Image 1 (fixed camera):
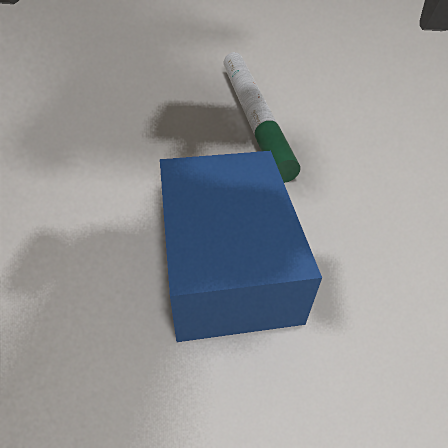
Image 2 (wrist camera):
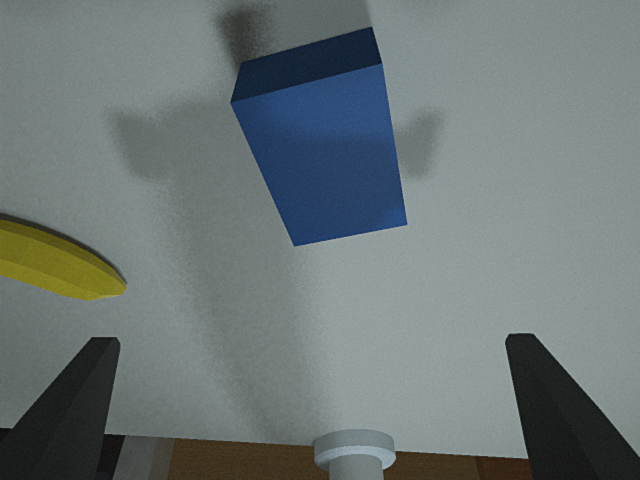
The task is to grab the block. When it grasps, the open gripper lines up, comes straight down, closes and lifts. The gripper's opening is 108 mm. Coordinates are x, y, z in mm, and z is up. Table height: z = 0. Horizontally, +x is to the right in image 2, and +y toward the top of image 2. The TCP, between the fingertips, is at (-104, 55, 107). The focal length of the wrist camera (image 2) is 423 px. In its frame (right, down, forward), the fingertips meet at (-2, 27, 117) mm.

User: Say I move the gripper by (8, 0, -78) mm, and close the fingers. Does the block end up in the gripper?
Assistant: Yes.

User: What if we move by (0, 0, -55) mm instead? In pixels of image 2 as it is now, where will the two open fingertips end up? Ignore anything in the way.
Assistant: (165, 208) and (459, 207)

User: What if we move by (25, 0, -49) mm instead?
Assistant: (232, 217) and (531, 216)

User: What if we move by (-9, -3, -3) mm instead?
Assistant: (91, 339) and (468, 335)
